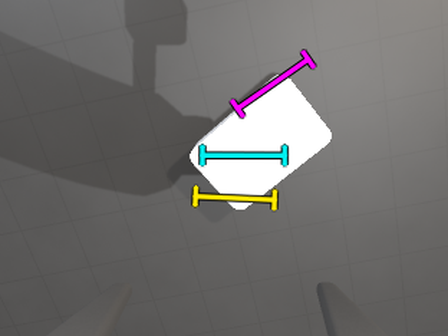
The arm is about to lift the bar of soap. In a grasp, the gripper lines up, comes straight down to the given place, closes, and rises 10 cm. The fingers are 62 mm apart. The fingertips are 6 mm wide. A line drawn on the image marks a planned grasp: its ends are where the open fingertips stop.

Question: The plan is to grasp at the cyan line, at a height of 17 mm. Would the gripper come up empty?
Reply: Yes
